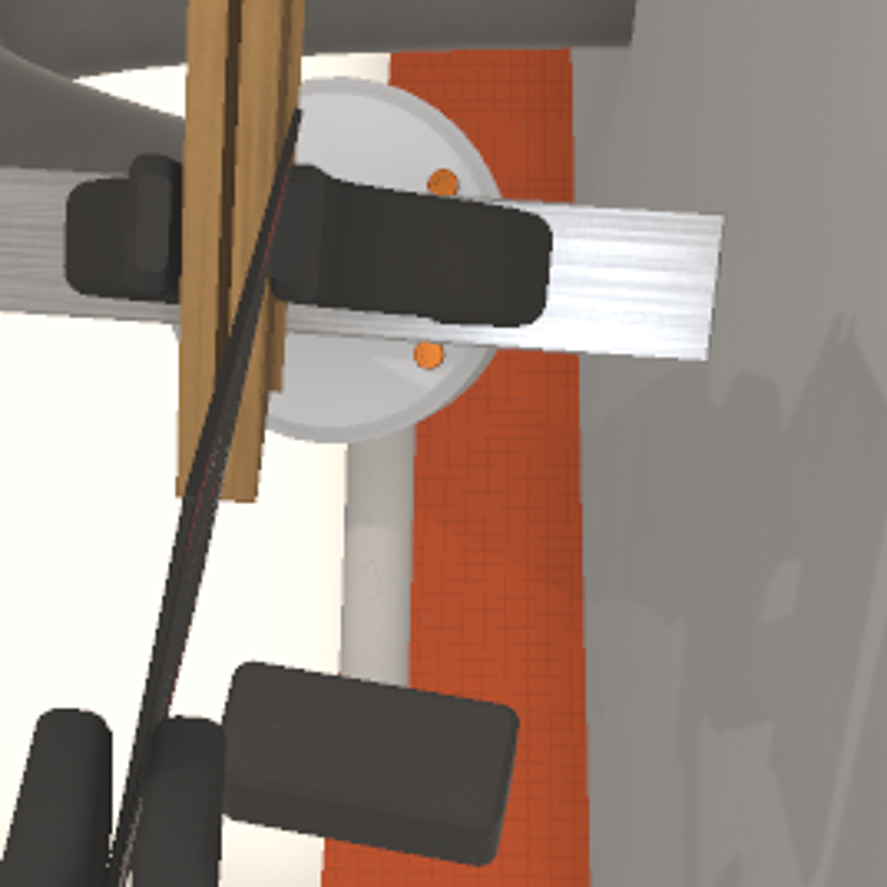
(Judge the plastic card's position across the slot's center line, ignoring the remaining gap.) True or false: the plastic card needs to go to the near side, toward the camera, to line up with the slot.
True
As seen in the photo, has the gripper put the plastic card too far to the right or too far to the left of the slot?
It has put it too far to the right.
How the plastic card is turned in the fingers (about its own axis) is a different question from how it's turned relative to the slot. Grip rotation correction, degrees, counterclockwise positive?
+8.9°
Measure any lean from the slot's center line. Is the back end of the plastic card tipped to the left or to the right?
left
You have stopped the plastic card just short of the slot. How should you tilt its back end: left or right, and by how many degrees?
Right, 2.3°
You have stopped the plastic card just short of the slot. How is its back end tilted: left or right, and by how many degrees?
Left, 2.3°
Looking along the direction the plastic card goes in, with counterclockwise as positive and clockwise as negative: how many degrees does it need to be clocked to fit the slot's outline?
8.9°
